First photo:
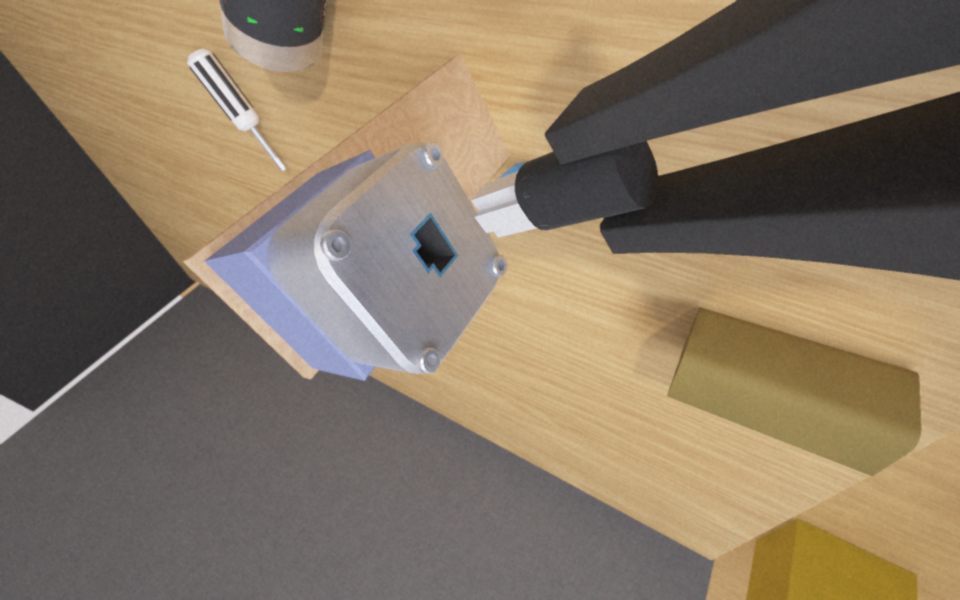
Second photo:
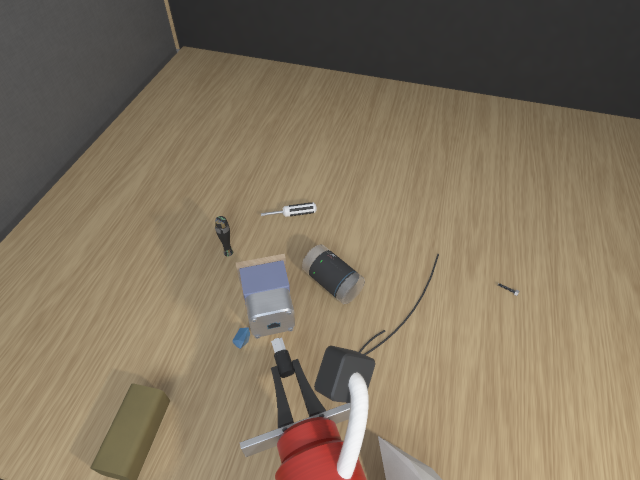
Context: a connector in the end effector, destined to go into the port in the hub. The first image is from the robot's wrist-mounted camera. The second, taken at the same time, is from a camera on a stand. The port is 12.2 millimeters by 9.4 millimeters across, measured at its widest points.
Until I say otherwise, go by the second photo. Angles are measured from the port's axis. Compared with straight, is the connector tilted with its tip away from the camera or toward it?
It's tilted with its tip away from the camera.
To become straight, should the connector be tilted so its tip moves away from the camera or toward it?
It should be tilted so its tip moves toward the camera.
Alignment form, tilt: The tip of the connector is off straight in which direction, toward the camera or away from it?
The tip is off straight by 2° away from the camera.
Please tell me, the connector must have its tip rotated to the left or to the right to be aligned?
To the right.
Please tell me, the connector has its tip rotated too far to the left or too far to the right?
Too far to the left.
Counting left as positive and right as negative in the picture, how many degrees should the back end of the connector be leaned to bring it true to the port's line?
6°
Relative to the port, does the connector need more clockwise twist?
Yes.
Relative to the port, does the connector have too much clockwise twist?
No.
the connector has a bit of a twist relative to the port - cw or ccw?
ccw
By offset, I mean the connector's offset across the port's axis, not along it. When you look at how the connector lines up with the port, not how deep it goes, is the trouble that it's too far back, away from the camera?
Yes
